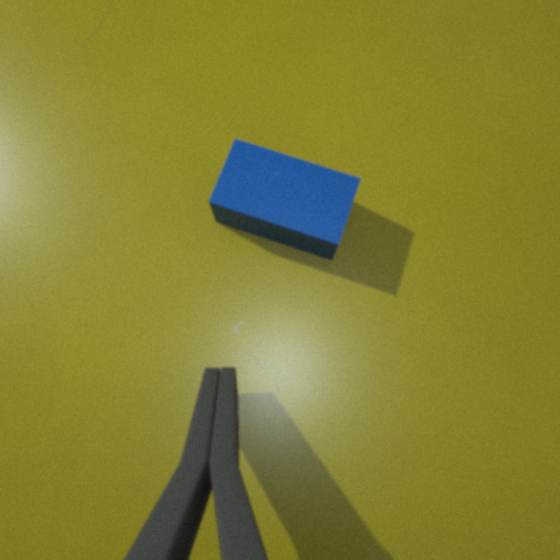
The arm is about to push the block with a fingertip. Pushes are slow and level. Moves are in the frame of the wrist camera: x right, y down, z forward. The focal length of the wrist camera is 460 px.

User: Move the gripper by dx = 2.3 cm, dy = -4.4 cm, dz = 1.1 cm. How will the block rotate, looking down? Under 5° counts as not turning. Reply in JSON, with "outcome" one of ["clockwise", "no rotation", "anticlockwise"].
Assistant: {"outcome": "anticlockwise"}

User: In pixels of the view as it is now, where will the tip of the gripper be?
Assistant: (302, 228)
